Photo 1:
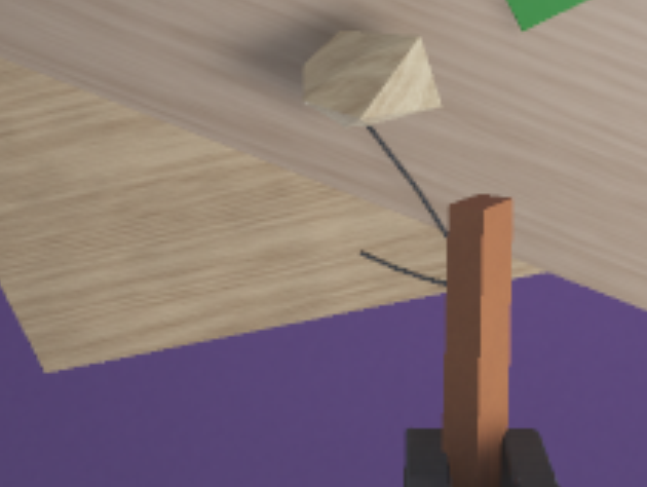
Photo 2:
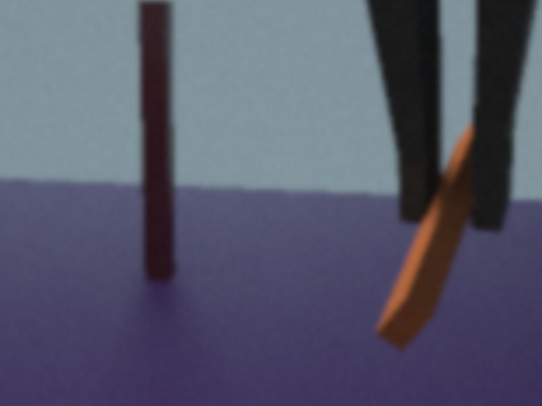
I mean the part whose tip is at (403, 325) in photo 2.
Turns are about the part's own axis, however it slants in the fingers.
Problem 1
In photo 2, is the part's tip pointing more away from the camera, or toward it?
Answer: Toward
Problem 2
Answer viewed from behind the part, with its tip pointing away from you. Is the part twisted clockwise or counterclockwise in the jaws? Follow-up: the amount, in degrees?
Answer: Counterclockwise, 32 degrees
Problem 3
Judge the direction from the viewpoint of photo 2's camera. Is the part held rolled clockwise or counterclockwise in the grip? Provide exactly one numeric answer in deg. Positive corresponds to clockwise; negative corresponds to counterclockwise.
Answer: 32
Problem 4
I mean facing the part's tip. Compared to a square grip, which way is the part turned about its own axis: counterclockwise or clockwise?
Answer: Clockwise
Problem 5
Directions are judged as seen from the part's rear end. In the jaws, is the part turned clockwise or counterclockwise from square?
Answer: Counterclockwise
